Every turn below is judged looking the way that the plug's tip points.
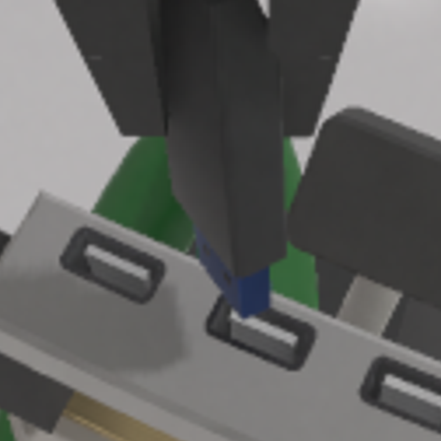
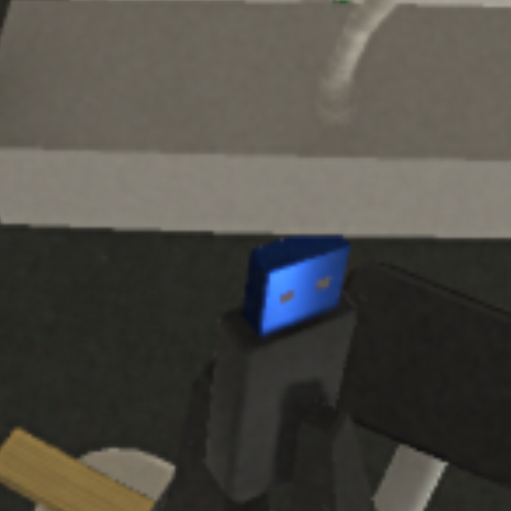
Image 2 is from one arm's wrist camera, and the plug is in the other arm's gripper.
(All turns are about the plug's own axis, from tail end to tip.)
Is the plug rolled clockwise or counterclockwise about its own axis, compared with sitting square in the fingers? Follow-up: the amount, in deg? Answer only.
counterclockwise, 31.1 degrees
